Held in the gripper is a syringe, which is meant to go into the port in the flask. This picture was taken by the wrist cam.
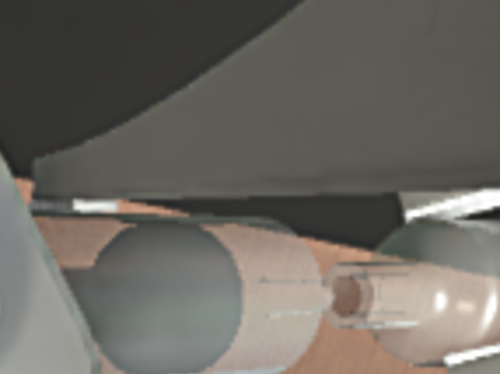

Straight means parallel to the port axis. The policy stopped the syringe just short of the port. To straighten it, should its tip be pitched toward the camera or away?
Its tip should be pitched toward the camera.
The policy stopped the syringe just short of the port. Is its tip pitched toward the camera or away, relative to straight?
Its tip is pitched away from the camera.
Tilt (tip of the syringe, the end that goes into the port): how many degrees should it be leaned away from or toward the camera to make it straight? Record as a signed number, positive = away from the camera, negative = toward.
-6°
